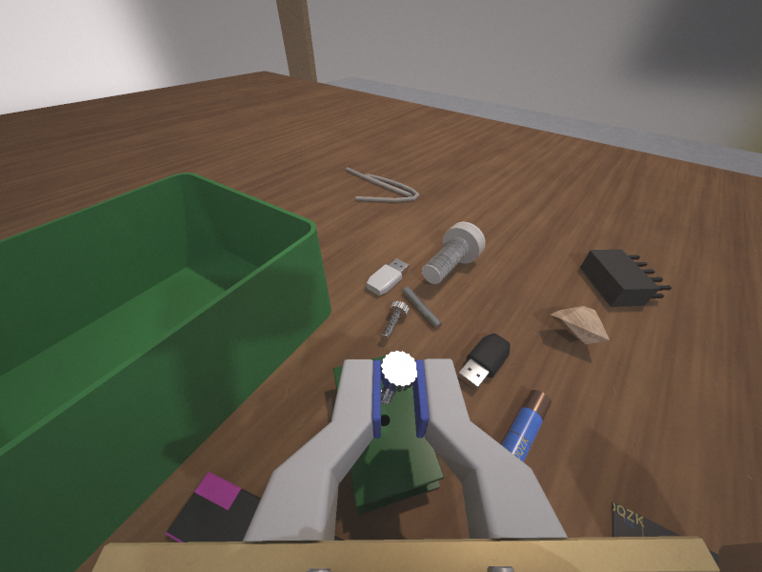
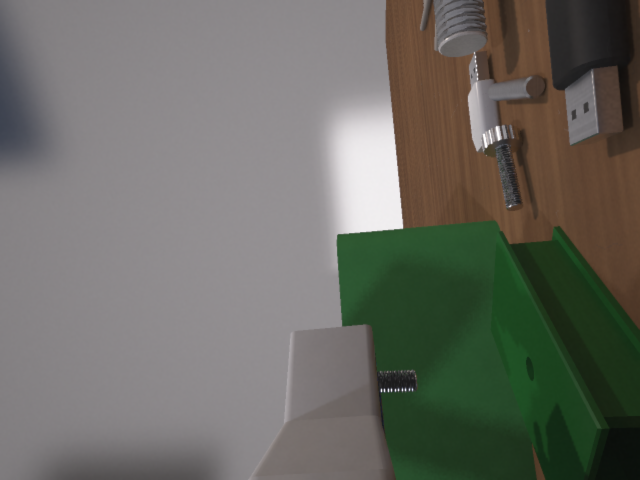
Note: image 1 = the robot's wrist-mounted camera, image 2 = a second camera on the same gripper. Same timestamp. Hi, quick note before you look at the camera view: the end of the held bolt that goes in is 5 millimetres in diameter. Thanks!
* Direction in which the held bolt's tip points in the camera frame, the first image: [-0.18, 0.66, 0.73]
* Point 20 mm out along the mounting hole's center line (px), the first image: (384, 400)
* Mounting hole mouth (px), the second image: (530, 368)
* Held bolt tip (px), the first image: (385, 397)
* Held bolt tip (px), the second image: (415, 380)
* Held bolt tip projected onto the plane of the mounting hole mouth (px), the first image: (385, 424)
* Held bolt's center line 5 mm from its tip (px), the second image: (393, 381)
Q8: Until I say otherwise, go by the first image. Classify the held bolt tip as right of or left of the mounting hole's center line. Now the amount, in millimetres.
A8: 0.5 mm right
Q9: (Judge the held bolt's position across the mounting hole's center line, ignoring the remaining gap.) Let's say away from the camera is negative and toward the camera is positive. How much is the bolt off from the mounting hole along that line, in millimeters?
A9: +1.8 mm
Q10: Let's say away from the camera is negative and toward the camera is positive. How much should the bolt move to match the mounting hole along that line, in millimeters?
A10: -1.8 mm
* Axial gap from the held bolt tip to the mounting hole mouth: 26.0 mm
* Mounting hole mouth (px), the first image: (384, 420)
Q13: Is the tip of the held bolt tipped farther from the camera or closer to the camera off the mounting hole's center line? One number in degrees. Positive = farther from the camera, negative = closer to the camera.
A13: 4
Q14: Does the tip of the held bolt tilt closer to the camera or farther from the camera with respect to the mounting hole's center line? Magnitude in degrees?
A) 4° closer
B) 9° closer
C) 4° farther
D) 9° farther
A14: C
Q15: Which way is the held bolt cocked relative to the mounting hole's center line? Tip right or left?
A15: Left
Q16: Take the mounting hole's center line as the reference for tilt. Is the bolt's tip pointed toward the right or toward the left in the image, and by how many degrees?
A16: Toward the left, 10°
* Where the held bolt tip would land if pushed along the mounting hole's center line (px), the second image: (532, 375)
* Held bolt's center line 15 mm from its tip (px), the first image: (393, 381)
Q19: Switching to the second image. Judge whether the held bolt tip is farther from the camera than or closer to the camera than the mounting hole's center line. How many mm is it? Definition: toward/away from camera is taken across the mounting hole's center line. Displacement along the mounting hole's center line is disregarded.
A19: 1.2 mm closer
